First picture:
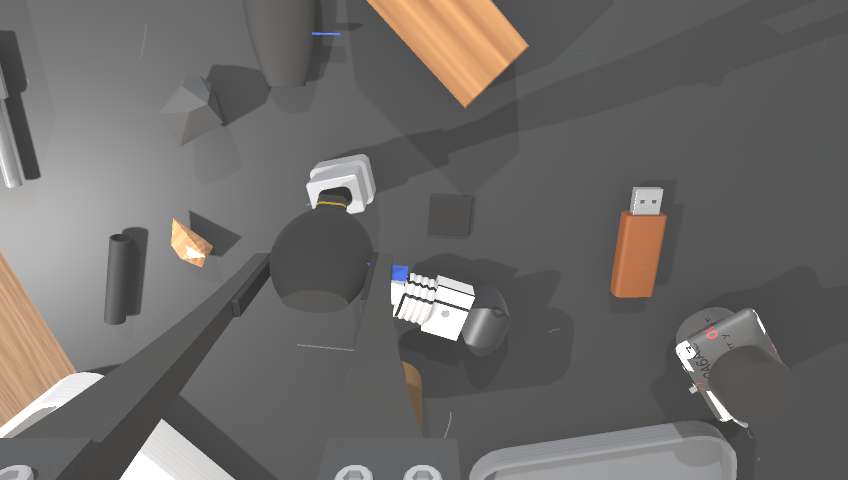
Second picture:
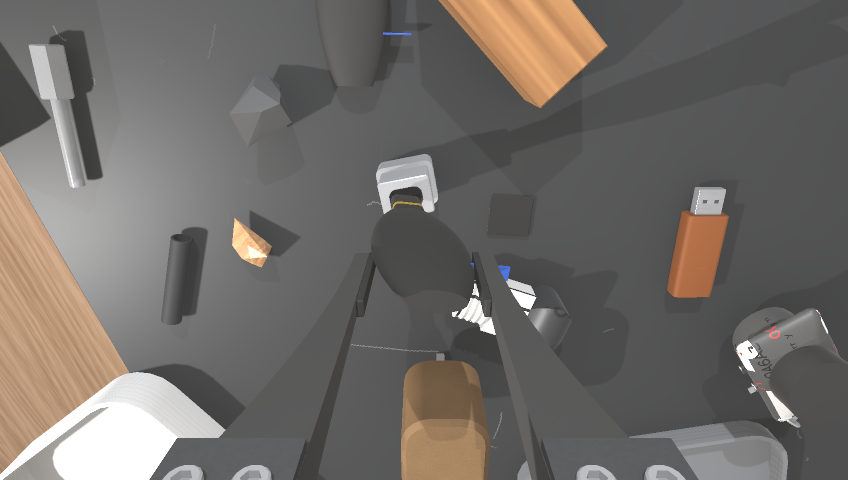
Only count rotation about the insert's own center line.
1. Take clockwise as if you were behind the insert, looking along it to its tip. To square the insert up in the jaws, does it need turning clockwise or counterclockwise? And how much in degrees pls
8° counterclockwise
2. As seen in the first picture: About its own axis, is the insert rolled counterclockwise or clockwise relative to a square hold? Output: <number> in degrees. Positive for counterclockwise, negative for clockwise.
-8
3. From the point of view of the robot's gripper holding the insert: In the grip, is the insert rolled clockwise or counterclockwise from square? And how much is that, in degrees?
8° clockwise
